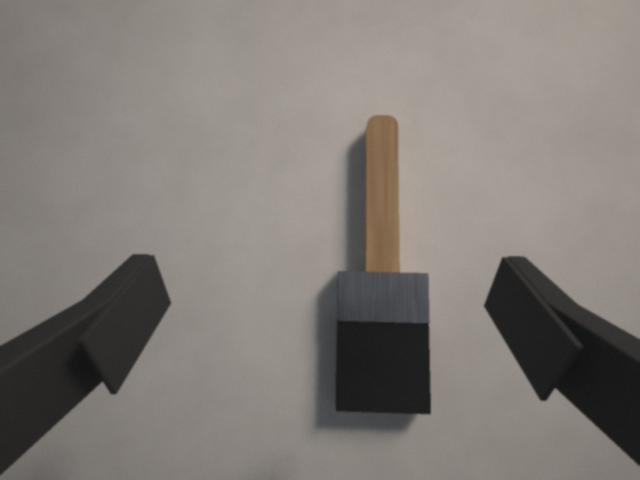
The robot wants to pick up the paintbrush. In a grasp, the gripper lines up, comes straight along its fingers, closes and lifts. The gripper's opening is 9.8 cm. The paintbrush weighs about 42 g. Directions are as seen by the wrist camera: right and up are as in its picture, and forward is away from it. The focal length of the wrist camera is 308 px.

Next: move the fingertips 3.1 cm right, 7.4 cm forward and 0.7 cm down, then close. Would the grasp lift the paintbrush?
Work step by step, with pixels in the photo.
Open fingertips: [289, 275] and [472, 276]
Their height above the table: 1.1 cm
Way in: clear.
The fingers overlap it by 1.0 cm from their tips.
Width at the pads: 4.7 cm
Once gripped, the pads press on it head-on.
Weight: about 42 g
Center of mass: [381, 282]
The pads can hold that.
Answer: Yes

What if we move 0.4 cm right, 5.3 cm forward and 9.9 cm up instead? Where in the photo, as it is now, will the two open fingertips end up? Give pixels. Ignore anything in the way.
[228, 57] and [436, 55]

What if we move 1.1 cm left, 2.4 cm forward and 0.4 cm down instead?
[166, 283] and [425, 285]

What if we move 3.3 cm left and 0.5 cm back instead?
[40, 281] and [382, 284]

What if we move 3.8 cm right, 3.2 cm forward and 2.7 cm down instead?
[298, 336] and [543, 339]

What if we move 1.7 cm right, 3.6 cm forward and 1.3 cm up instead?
[246, 237] and [484, 238]

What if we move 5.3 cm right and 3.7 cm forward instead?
[334, 268] and [570, 270]
